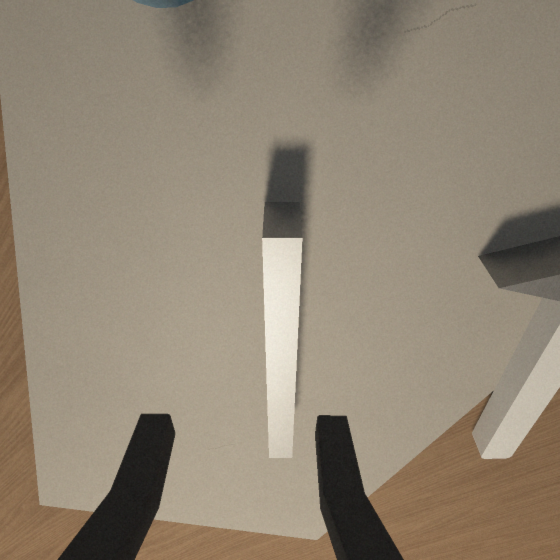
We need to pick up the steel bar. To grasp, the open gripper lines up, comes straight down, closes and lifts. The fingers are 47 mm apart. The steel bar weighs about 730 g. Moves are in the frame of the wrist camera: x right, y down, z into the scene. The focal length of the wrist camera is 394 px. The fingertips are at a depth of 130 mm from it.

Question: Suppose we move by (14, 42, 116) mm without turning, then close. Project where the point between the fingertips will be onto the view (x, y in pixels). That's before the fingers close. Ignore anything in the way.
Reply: (283, 423)

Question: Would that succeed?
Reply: No
